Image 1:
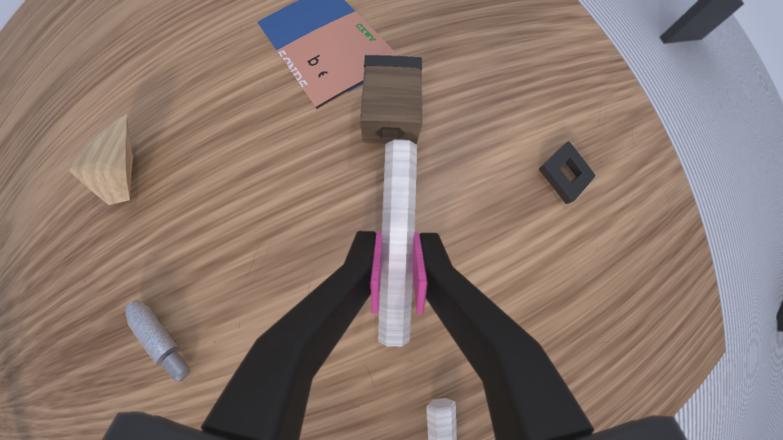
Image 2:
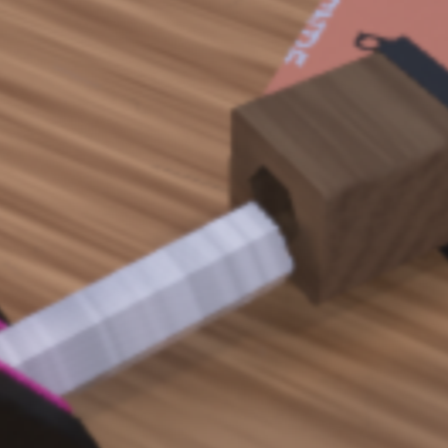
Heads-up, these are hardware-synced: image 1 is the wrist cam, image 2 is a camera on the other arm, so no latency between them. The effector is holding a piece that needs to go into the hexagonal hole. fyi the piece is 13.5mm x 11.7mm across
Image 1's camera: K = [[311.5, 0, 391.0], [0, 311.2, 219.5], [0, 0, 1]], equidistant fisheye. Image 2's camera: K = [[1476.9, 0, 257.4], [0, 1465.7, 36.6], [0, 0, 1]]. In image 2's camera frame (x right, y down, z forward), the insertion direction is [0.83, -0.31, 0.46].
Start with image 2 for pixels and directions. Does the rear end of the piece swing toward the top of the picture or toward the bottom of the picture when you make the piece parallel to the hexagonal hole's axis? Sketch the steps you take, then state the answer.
Tip at [270, 241]
30 mm back along its center line: [93, 335]
If it were straight, that would be at [91, 320]
The difference has a component of 13.9 px toward the bottom of the picture
At about 7.15 px/mm, that's 13.9 / 7.15 = 1.9 mm
Its rear end leans asin(1.9 / 30) = 4° that way, so its tip points toward the top of the picture
Answer: up

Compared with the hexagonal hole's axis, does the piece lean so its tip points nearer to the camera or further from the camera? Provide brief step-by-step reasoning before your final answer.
Tip at [270, 241]
30 mm back along its center line: [93, 335]
If it were straight, that would be at [91, 320]
The difference has a component of 5.6 px further from the camera
At about 2.14 px/mm, that's 5.6 / 2.14 = 2.6 mm
Its rear end leans asin(2.6 / 30) = 5° that way, so its tip points nearer to the camera
Answer: nearer

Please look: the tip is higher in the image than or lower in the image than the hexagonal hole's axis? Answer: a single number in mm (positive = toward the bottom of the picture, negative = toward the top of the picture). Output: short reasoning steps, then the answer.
Tip at [270, 241], hexagonal hole at [274, 206]
Gap along the axis ≈ 3.9 mm
Pushed straight in, it lands at [292, 231]
Its miss has a component of 30.3 px toward the bottom of the picture
Scale that way ≈ 6.63 px/mm
Offset = 30.3 / 6.63 = 4.6 mm
Answer: +4.6
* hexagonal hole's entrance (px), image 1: [390, 133]
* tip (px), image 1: [401, 143]
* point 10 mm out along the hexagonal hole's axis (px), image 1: [389, 154]
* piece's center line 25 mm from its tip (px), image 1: [399, 200]
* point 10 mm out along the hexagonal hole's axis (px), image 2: [218, 230]
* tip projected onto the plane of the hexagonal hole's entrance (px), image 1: [401, 135]

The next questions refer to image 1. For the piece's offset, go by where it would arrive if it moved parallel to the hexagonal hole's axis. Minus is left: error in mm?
4.8 mm

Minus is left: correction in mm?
-4.8 mm
